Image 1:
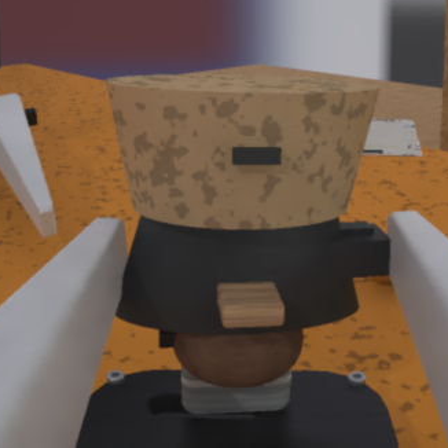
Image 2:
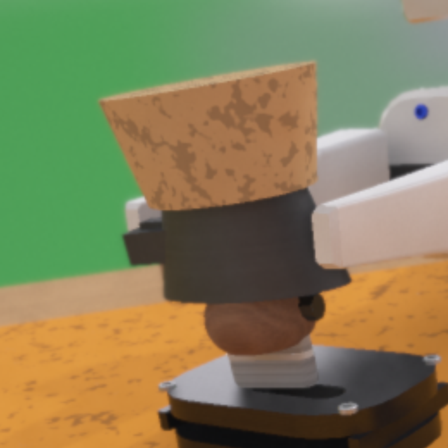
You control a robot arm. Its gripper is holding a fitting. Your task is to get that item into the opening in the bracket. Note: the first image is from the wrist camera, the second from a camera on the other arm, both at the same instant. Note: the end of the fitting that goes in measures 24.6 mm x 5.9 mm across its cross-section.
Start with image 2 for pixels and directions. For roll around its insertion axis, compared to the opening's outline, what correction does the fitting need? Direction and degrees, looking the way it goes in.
Clockwise 8°
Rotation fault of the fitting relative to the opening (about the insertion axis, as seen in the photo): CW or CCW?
CCW
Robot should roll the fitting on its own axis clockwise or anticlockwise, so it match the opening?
clockwise
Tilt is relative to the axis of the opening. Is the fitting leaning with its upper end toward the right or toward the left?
Its upper end is leaning toward the left.
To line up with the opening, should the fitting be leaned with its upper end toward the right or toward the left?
Its upper end should be leaned toward the right.
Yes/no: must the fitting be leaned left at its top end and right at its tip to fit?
no
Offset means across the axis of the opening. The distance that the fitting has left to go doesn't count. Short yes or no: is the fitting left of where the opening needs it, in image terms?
Yes
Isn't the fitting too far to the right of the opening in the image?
No
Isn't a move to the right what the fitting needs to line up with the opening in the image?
Yes
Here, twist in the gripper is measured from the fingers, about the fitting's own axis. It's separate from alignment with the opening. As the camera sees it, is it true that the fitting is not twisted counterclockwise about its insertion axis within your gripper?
No
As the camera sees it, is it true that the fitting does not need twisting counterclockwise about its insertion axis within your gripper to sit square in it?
Yes
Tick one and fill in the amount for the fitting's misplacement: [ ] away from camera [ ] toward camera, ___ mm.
Away from camera, 5 mm
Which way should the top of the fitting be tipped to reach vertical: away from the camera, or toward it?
away
